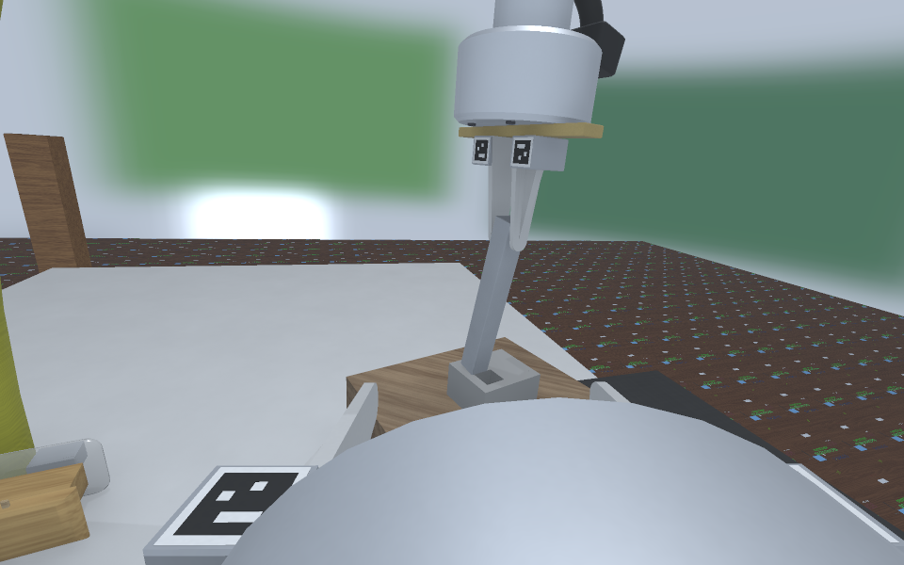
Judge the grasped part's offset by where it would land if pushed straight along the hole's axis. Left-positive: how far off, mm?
12 mm
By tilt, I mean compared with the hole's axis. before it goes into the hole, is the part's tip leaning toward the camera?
no
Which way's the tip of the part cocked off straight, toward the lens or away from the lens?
Away
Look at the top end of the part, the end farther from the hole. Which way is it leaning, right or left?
Right
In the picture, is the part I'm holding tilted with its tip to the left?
Yes
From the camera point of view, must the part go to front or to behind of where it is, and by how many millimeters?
To front, 9 mm
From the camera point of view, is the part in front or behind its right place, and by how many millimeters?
Behind, 9 mm
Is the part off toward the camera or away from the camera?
away from the camera
